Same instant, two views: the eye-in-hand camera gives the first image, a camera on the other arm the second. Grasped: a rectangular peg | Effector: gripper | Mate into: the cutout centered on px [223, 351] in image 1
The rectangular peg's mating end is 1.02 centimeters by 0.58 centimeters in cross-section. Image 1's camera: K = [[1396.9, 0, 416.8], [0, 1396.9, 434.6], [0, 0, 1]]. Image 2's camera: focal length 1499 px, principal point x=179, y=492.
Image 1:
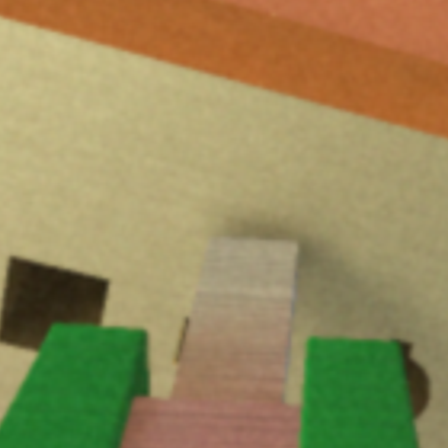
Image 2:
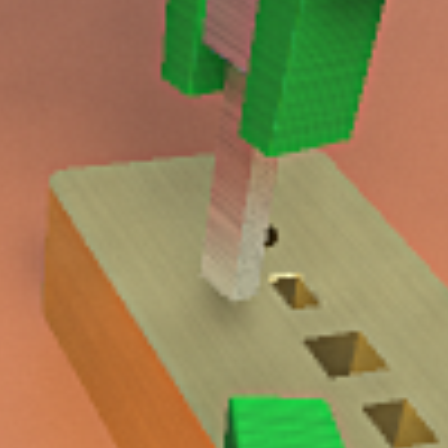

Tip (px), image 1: x=253, y=260
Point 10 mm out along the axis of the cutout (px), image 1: x=215, y=391
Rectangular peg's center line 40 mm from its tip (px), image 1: x=224, y=436
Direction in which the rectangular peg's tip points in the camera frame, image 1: [-0.03, -0.51, 0.86]
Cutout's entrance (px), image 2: x=295, y=290
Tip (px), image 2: x=228, y=286
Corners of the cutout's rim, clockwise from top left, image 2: x=269, y=278, x=298, y=274, x=322, y=304, x=293, y=308
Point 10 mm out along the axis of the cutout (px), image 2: x=303, y=245
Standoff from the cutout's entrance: 2.6 mm
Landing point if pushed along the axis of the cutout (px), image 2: x=226, y=298
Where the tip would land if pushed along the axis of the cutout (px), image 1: x=255, y=251
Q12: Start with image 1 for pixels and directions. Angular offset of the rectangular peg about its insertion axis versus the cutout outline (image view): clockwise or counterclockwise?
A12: counterclockwise
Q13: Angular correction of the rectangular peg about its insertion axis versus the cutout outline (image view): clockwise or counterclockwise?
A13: clockwise
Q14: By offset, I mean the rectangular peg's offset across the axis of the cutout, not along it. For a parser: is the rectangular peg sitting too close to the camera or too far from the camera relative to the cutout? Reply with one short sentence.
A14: It is too close to the camera.
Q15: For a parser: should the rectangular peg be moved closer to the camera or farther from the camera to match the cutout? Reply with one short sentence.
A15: It should be moved farther from the camera.
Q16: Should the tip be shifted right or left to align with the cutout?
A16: Left
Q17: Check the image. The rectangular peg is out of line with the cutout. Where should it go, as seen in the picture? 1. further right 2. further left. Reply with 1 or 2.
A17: 2
